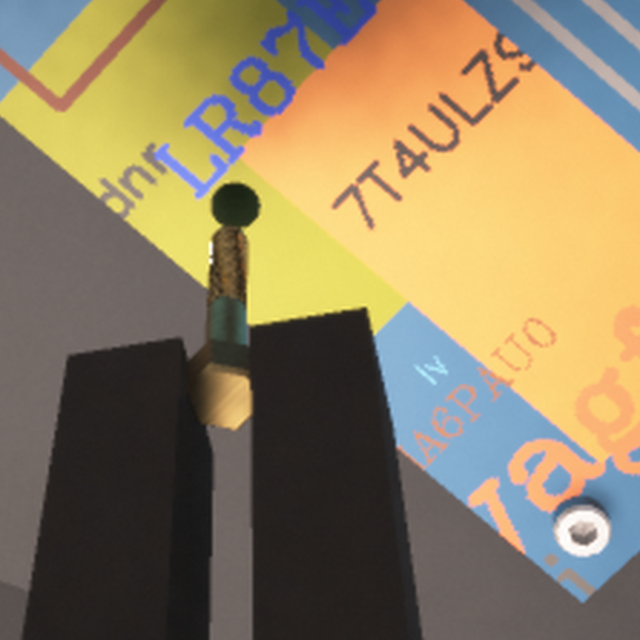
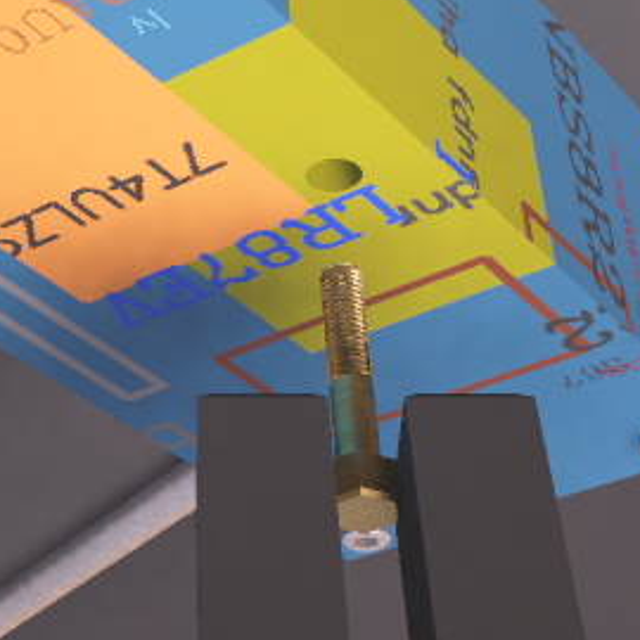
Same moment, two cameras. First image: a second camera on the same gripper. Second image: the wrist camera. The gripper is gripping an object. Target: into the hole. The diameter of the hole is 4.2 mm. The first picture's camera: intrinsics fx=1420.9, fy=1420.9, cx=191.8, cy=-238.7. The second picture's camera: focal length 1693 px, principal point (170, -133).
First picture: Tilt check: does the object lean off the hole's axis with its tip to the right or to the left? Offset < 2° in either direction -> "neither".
neither
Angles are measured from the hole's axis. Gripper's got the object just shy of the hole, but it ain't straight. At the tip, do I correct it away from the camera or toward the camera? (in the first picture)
Away
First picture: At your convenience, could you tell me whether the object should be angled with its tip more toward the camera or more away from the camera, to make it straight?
Away
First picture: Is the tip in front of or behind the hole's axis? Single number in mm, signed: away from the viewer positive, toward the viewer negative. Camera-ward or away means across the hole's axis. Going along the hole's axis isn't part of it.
-1
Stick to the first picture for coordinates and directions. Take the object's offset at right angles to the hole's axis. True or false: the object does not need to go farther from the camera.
False
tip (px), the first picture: (229, 241)
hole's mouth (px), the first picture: (235, 205)
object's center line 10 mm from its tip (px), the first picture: (226, 322)
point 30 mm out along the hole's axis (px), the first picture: (218, 431)
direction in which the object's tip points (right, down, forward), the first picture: [0.05, -0.25, 0.97]
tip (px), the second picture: (340, 274)
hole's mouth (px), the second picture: (333, 175)
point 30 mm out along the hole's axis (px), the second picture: (367, 591)
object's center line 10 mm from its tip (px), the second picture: (352, 400)
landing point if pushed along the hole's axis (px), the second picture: (333, 182)
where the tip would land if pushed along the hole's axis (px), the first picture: (232, 195)
